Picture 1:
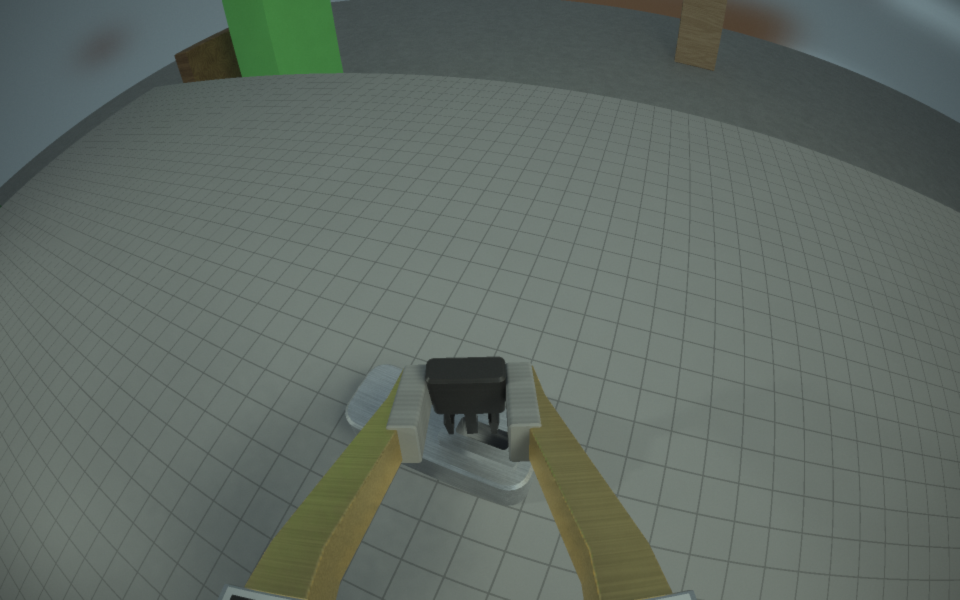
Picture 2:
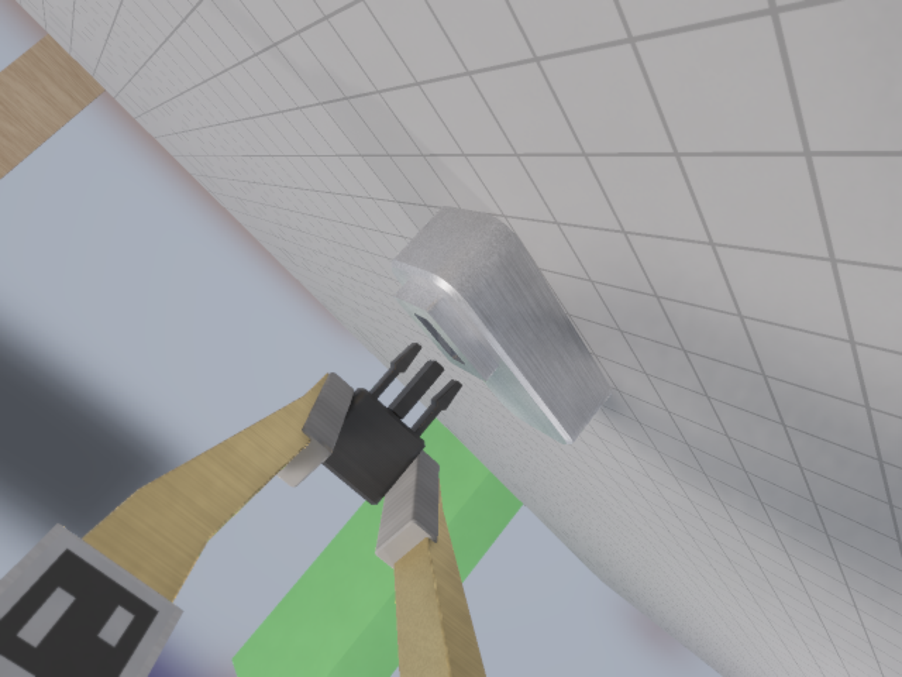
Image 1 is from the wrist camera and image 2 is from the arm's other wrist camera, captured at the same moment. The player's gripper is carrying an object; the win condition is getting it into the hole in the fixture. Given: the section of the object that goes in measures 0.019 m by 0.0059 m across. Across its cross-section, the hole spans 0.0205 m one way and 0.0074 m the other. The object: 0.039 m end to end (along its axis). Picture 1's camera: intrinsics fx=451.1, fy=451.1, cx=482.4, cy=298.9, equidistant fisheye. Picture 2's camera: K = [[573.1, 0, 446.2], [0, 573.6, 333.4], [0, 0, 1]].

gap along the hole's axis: 5.3 mm
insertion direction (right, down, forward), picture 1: [0.03, 0.67, 0.74]
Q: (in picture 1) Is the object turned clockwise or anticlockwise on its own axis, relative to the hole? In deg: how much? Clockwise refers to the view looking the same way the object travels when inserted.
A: 24° anticlockwise
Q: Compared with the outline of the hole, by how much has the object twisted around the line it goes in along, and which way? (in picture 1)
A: Anticlockwise, 24°.
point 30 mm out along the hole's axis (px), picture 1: (480, 392)
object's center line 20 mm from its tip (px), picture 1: (469, 399)
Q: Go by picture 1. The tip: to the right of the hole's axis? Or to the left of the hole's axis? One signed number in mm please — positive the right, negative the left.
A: -3.8
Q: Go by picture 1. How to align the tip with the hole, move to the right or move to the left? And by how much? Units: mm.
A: 3.8 mm right
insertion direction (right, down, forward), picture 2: [0.64, -0.74, 0.20]
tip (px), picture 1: (472, 426)
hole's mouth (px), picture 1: (483, 433)
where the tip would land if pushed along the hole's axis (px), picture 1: (473, 433)
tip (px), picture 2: (437, 363)
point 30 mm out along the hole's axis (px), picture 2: (365, 425)
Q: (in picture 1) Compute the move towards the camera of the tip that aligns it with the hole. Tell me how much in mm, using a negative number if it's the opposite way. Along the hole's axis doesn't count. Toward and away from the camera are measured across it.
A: 0.5
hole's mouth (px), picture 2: (440, 339)
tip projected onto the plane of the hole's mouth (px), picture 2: (449, 349)
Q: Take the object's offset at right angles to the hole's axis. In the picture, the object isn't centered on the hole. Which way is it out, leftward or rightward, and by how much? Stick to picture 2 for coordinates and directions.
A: Rightward, 3.7 mm
